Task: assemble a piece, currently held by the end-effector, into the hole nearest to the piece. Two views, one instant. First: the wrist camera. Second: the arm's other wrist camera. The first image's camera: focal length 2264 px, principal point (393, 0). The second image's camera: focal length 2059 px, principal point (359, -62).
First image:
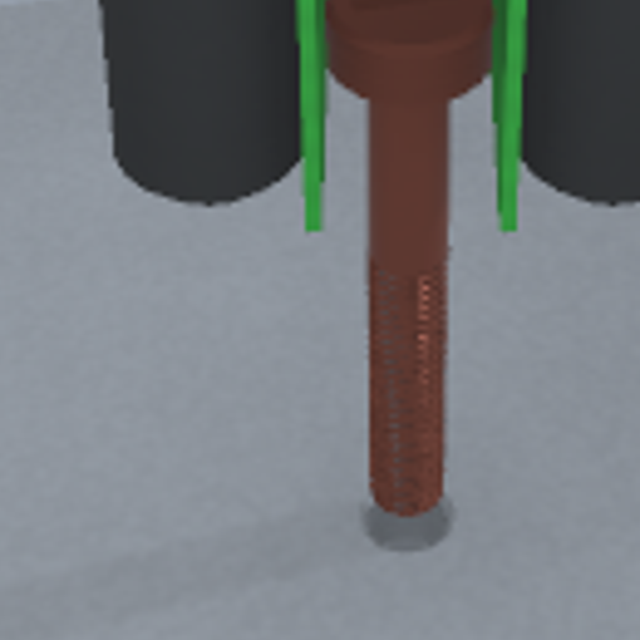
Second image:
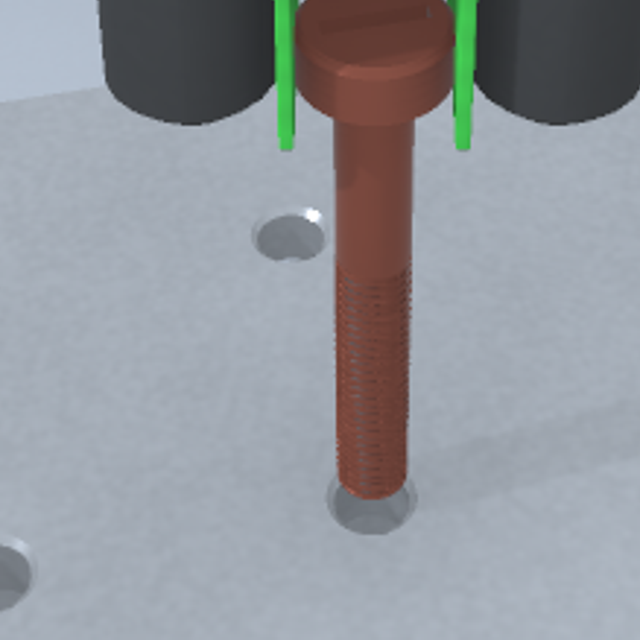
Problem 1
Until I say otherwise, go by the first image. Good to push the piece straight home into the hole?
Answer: Yes. It's lined up and straight, so slide it straight in.
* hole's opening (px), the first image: (407, 514)
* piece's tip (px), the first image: (407, 489)
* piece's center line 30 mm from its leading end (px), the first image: (409, 37)
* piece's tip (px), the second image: (372, 472)
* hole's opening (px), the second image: (371, 497)
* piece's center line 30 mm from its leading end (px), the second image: (374, 57)
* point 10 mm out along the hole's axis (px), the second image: (373, 376)
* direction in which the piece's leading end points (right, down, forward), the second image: [0.00, 0.80, 0.60]
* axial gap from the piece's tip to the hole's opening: 2.1 mm
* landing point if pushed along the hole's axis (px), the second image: (371, 496)
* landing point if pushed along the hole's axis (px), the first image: (407, 515)
